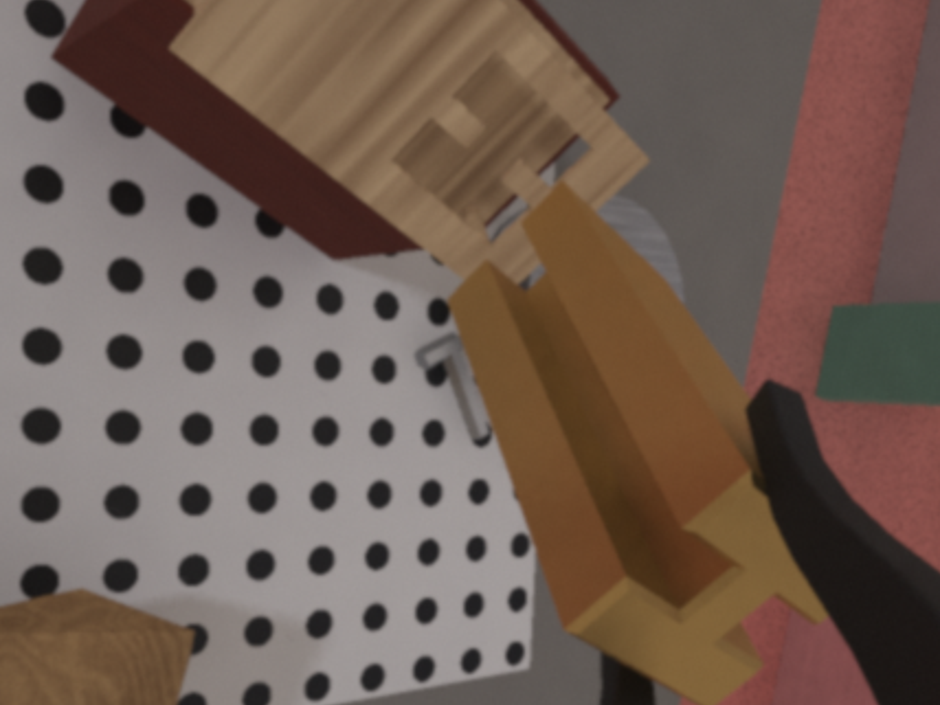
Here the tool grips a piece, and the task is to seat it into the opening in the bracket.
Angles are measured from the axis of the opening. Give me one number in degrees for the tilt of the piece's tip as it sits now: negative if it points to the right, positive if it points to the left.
+2°
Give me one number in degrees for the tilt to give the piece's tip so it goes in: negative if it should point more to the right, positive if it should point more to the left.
-2°
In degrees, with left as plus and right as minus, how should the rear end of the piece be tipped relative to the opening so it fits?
+2°
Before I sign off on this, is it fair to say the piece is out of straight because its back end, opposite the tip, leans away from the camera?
No
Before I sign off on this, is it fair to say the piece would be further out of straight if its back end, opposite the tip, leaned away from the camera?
No
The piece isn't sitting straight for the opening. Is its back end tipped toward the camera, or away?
Toward
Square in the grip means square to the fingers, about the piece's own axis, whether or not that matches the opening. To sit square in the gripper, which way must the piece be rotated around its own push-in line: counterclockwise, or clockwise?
It must be rotated counterclockwise, by 21 degrees.
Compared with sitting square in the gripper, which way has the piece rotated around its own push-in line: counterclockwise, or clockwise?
It has rotated clockwise, by 21 degrees.
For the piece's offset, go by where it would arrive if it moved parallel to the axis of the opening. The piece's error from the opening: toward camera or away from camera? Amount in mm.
Away from camera, 2 mm.
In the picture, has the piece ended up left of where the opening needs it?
No
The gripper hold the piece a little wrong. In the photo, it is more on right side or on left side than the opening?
Right side
